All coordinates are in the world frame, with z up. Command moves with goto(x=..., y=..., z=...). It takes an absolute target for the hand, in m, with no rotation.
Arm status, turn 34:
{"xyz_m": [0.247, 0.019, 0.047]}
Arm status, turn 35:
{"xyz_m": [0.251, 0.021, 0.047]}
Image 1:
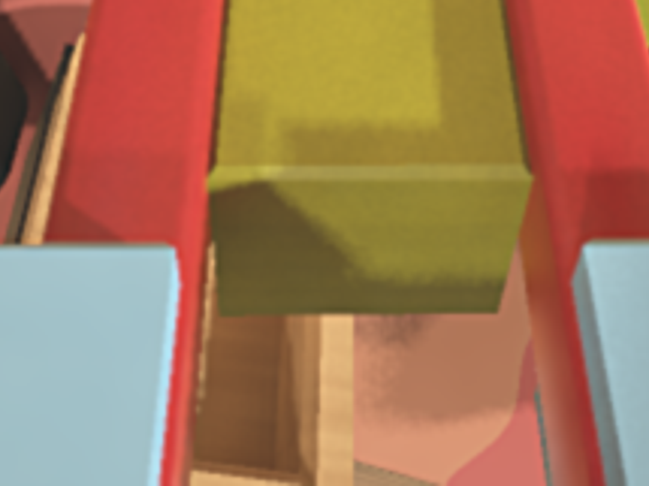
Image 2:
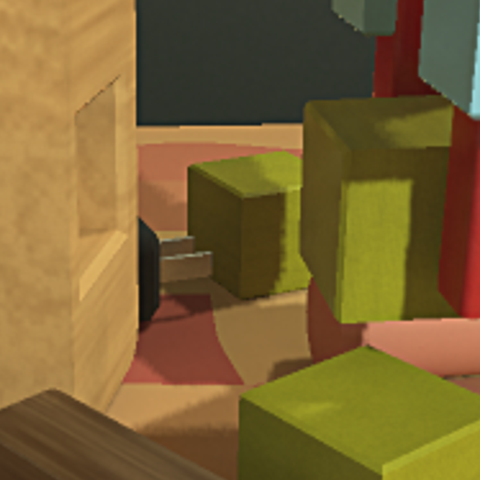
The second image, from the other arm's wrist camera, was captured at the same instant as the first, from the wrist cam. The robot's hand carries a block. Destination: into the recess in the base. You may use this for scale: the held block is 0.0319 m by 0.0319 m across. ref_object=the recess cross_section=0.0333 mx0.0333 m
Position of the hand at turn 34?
[0.247, 0.019, 0.047]
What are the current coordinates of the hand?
[0.251, 0.021, 0.047]
